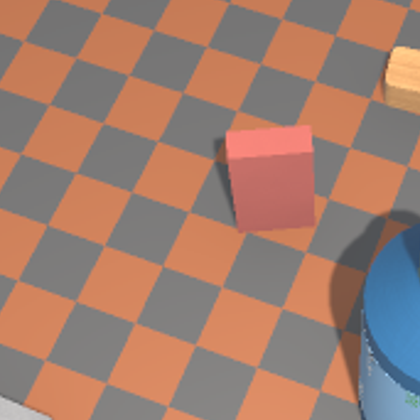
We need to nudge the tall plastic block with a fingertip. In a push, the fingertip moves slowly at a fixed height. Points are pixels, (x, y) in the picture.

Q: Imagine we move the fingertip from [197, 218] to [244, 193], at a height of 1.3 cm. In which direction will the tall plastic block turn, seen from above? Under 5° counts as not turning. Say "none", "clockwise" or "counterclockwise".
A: clockwise
